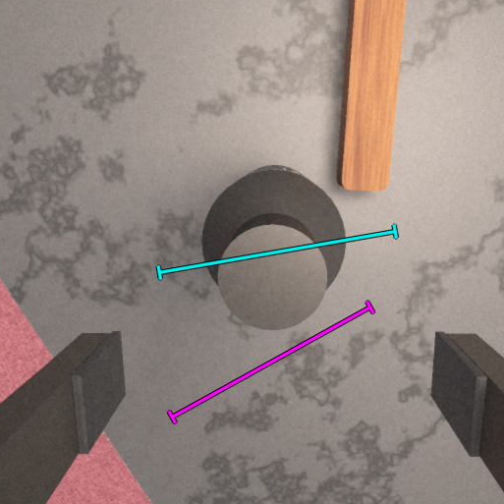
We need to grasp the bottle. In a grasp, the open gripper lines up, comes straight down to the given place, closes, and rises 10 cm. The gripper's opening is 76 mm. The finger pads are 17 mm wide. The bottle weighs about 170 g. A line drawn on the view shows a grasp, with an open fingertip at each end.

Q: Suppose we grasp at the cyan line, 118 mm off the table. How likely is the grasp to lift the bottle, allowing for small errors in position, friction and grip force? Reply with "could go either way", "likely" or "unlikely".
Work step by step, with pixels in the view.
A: Open fingertips: [159, 272] and [395, 231]
Way in: clear.
The fingers overlap it by 27 mm from their tips.
Width at the pads: 30 mm
Once gripped, the pads press on it about 30° from head-on.
Weight: about 170 g
Center of mass: [274, 225], 1 mm horizontally from the middle of where it's gripped
The pads can hold that.
Answer: likely
